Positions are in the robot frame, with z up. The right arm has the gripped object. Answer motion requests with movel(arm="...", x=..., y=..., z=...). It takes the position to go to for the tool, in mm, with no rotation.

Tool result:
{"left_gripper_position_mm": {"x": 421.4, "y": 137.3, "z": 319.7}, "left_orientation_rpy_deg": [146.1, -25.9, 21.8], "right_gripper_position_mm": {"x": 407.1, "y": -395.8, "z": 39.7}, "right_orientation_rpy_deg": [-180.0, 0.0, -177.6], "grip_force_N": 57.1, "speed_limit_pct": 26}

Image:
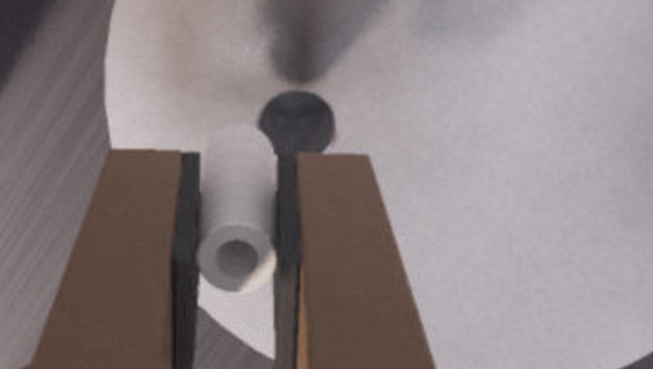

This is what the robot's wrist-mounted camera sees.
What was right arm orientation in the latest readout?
[-180.0, 0.0, -177.6]

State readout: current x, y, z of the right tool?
{"x": 407.1, "y": -395.8, "z": 39.7}
